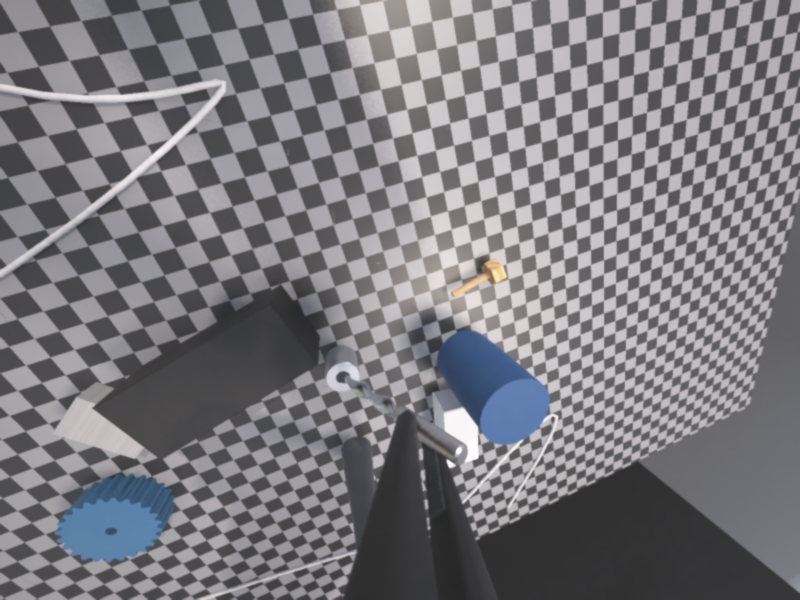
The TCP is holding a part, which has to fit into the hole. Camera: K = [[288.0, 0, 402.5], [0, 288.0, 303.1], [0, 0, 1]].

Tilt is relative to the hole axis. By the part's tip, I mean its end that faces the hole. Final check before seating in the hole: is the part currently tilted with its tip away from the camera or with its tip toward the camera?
It is tilted with its tip 5° away from the camera.
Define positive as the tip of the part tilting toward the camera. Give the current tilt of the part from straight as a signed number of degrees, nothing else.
-5
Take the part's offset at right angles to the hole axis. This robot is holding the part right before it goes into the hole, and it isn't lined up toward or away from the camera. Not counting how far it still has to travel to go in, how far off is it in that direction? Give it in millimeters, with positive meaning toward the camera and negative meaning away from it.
+4.5 mm
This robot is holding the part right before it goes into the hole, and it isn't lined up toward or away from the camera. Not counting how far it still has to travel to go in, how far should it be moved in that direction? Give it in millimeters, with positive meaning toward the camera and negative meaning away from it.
-4.5 mm
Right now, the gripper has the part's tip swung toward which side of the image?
Left
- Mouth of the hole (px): [343, 377]
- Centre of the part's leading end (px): [349, 380]
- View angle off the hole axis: 32 degrees
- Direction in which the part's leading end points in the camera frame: [-0.66, -0.15, 0.74]
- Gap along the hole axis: 11.2 mm
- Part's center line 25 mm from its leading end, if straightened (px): [352, 408]
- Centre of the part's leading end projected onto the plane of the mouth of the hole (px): [347, 370]
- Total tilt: 28 degrees
